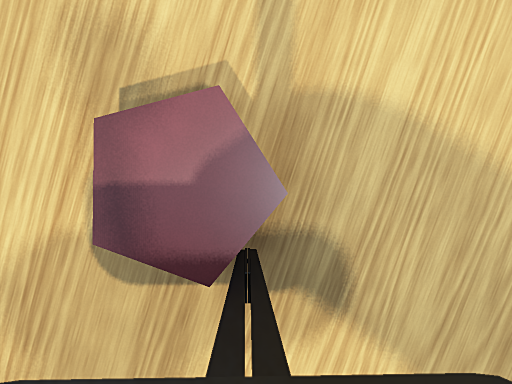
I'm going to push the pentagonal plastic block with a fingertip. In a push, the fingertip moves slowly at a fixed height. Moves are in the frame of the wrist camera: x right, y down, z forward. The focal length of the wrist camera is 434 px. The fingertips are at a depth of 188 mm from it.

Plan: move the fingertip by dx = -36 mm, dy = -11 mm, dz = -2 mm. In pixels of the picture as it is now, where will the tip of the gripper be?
(162, 238)

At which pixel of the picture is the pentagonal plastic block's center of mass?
(186, 182)

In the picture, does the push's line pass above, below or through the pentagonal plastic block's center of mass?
Below it

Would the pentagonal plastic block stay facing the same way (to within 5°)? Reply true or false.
false

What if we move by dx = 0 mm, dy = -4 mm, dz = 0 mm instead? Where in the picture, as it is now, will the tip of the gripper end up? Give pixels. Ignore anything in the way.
(247, 252)
